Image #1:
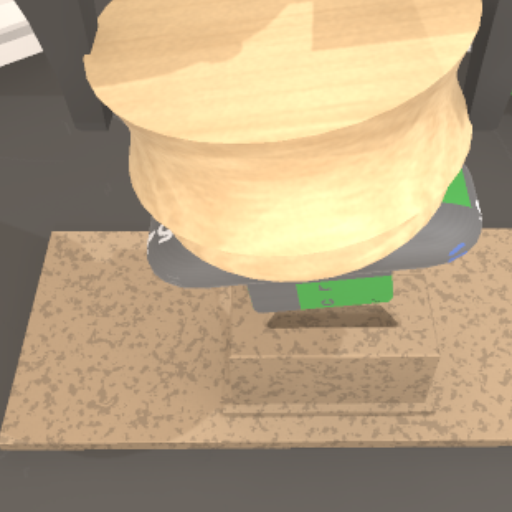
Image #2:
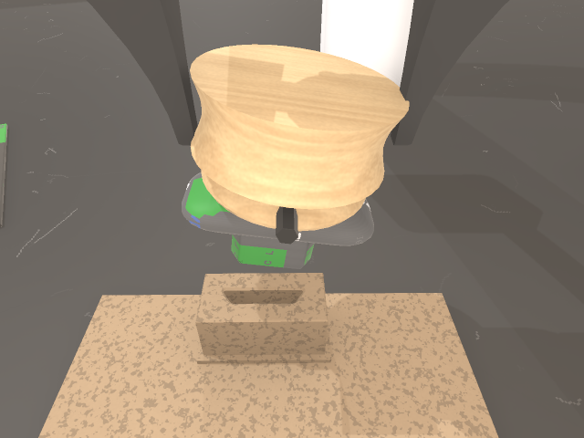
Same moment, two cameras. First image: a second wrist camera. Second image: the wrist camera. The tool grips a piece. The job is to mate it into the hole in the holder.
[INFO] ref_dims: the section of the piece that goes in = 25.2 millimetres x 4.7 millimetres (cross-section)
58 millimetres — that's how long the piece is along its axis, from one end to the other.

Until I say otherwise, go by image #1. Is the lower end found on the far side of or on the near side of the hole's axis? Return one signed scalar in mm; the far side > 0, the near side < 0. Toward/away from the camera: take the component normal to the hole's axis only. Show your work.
Image #1: lower end at (322, 297), hole at (331, 313)
Image #2: lower end at (270, 261), hole at (263, 295)
Let g be the gap along the axis, d the offset away from image #1's camera, and s the offset to the right in image #1
s ≈ -2.0 mm
In image #1 it looks 2.7 mm out along the axis: 0.58 g + 0.81 d + 0.01 s = 2.7
In image #2 it looks 10.3 mm out along the axis: 0.63 g - 0.75 d + 0.17 s = 10.3
Solving: g = 11.3 mm, d = -4.7 mm
Answer: -4.7
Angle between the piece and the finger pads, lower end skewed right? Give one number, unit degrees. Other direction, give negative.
9
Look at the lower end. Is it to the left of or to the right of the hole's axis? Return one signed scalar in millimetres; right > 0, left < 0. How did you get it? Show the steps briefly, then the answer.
Lower end at (322, 297), hole at (331, 313)
Gap along the axis ≈ 11.3 mm
Pushed straight in, it lands at (319, 332)
Its miss has a component of 10.2 px left
Scale that way ≈ 5.09 px/mm
Offset = 10.2 / 5.09 = 2.0 mm
Answer: -2.0
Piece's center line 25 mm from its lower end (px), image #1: (307, 203)
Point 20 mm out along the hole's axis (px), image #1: (338, 248)
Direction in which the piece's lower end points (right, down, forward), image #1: [0.15, 0.63, 0.76]
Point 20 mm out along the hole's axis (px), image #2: (260, 251)
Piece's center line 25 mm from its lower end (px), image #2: (281, 198)
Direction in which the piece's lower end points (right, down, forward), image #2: [-0.15, 0.76, 0.63]
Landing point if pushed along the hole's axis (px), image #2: (271, 284)
